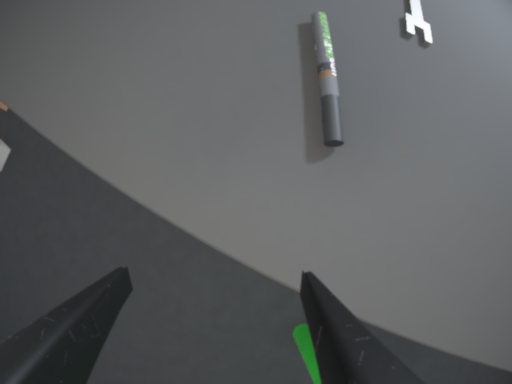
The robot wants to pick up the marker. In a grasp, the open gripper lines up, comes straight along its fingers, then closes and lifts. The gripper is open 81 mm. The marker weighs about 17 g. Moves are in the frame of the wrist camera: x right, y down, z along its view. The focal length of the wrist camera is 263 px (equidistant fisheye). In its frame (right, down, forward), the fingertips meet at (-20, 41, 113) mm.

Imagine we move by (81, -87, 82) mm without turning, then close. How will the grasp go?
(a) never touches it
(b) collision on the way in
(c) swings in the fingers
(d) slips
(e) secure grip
e

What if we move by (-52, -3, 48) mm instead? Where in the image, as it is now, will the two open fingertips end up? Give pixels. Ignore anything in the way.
(96, 245) and (206, 251)

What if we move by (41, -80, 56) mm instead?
(225, 133) and (345, 135)

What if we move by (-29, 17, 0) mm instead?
(88, 302) and (238, 317)
